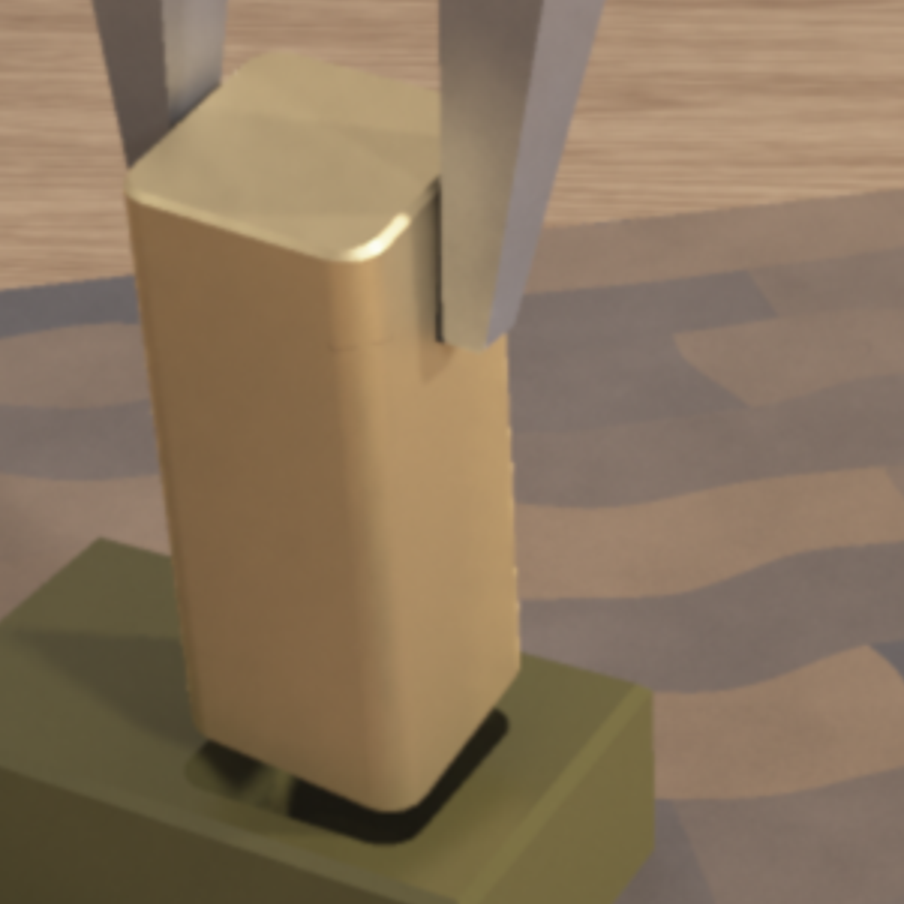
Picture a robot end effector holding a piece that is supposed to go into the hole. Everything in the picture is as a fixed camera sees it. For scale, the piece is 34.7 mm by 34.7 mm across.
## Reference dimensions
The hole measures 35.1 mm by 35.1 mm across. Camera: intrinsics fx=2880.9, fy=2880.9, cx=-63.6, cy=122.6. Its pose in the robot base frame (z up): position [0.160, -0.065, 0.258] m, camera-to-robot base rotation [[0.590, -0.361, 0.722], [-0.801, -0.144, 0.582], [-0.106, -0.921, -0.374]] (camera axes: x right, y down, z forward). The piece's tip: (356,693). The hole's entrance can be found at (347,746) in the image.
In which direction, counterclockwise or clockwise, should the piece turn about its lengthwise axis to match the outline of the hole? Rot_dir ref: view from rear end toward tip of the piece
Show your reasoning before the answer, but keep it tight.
Across its tip, its midline runs from (252,651) to (465,737)
Matched to the hole, that would run from (249,654) to (467,734)
So it's rolled about 2° clockwise
Answer: Counterclockwise
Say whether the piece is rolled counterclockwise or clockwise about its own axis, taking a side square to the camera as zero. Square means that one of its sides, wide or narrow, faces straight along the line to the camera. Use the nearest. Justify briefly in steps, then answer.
Across its tip, its midline runs from (252,651) to (465,737)
Square to the camera, that would run from (233,700) to (480,686)
So it's rolled about 34° clockwise
Answer: Clockwise
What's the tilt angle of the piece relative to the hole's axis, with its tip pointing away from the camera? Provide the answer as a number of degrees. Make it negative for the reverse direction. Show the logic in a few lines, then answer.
If it were straight, the piece would be seen about 56° from end-on
It's seen about 45° from end-on
Its rear end leans 56 - 45 = 11° closer to the camera, so its tip points farther from the camera
Answer: 11
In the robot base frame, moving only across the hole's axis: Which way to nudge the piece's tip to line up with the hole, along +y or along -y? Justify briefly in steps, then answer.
Move right ≈ -1.6 mm, along [0.51, -0.86, 0.00]
Move farther from the camera ≈ -0.1 mm, along [0.86, 0.51, 0.00]
y: -1.6 × -0.86 + -0.1 × 0.51 = 1.3 mm
Answer: +y
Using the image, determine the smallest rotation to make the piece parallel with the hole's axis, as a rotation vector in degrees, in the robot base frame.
[-5, 10, 0]
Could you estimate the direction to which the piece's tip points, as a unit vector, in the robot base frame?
[0.18, 0.08, -0.98]
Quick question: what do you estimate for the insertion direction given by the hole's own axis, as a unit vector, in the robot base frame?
[0.00, 0.00, -1.00]
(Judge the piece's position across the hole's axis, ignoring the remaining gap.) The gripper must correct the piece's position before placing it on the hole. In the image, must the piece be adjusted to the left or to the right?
To the left
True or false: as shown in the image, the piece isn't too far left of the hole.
True
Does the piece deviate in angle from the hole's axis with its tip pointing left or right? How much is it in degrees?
Right, 1°
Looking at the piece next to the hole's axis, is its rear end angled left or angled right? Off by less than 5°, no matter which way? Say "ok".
ok
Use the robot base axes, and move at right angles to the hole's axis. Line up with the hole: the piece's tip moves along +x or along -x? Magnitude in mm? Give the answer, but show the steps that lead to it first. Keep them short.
Move right ≈ -1.6 mm, along [0.51, -0.86, 0.00]
Move farther from the camera ≈ -0.1 mm, along [0.86, 0.51, 0.00]
x: -1.6 × 0.51 + -0.1 × 0.86 = -0.9 mm
Answer: -x, 0.9 mm
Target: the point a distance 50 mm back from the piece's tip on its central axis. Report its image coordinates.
(331,405)
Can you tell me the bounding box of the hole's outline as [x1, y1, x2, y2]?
[168, 650, 523, 855]
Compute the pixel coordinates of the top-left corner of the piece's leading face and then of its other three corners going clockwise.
(314,578), (524,659), (402,819), (186,727)
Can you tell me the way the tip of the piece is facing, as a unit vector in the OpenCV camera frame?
[0.14, 0.83, 0.54]
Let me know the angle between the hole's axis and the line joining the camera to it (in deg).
55°
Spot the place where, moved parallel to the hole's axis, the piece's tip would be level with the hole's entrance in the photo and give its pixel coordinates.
(359,745)
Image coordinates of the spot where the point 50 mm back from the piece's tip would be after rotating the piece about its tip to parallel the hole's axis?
(336,362)
